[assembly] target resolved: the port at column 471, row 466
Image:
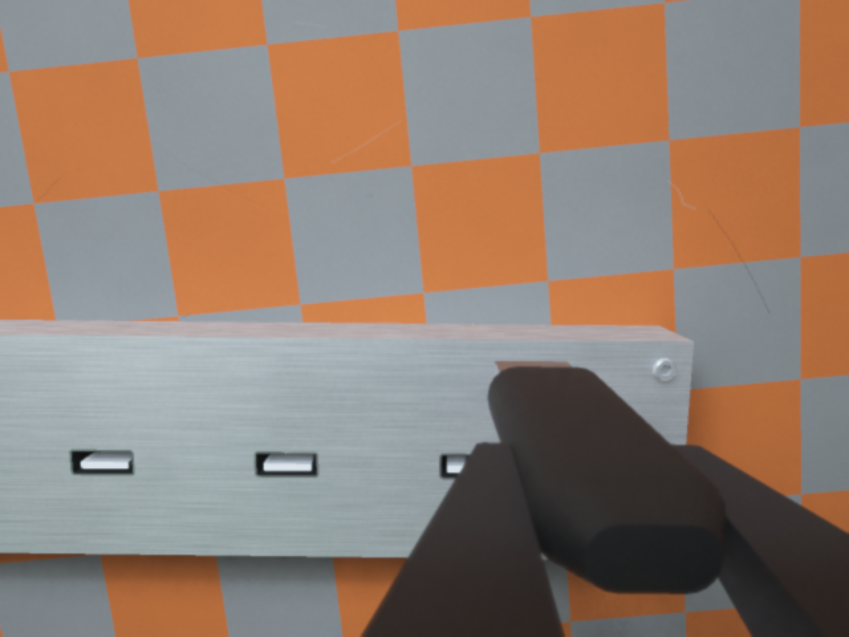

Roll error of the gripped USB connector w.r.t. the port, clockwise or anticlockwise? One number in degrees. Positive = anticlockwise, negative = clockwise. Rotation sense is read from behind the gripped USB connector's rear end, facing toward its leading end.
0

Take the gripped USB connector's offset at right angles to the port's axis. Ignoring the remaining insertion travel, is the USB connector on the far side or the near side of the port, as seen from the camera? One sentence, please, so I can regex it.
It is on the near side.

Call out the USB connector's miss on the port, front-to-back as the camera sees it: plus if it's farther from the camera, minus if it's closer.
-20 mm

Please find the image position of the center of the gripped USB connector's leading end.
[530, 374]

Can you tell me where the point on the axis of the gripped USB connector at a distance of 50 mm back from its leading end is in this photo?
[638, 536]

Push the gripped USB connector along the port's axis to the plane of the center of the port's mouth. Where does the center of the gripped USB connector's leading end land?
[513, 348]

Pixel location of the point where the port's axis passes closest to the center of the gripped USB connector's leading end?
[480, 514]

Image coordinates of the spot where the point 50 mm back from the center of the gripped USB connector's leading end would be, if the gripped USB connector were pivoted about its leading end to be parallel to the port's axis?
[638, 532]

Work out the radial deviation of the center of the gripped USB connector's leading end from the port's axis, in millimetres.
26 mm
